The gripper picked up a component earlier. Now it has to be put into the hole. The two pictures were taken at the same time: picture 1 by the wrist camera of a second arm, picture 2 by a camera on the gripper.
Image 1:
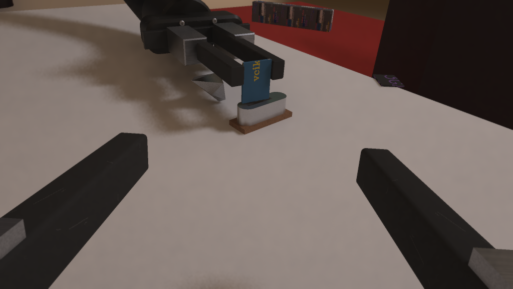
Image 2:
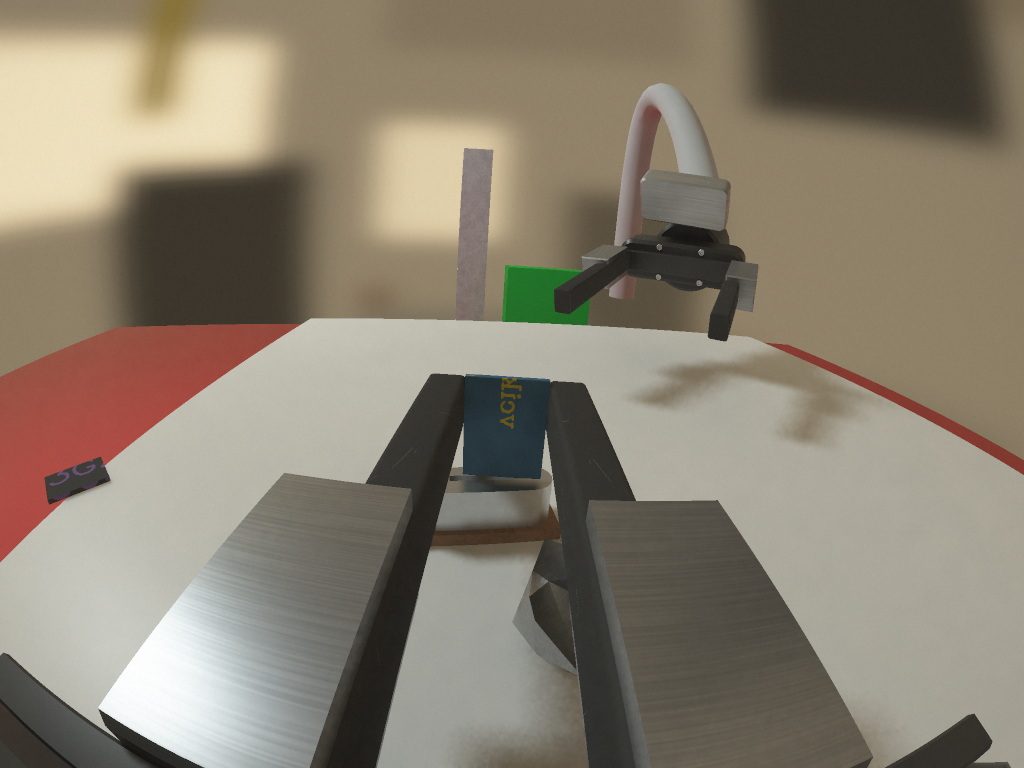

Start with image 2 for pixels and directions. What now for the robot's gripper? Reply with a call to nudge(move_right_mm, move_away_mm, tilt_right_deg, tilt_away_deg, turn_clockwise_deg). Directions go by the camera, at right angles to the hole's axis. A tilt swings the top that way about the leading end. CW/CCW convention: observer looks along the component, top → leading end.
nudge(-3.7, 0.7, 0, 0, -11)
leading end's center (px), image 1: (255, 100)
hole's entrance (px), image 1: (259, 101)
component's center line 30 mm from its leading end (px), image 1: (257, 63)
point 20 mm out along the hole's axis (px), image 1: (261, 77)
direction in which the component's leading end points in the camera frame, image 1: [-0.04, 0.85, 0.52]
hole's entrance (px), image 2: (489, 477)
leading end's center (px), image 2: (501, 475)
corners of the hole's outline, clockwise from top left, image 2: (449, 475), (527, 473), (529, 478), (449, 480)
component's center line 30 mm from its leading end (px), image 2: (507, 383)
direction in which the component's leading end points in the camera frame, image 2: [-0.06, 0.95, 0.31]
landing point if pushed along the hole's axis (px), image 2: (501, 479)
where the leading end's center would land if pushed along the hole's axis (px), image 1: (255, 102)
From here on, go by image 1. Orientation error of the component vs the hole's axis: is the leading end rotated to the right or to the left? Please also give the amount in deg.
0.0 degrees
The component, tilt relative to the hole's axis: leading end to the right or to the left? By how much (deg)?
0.0 degrees
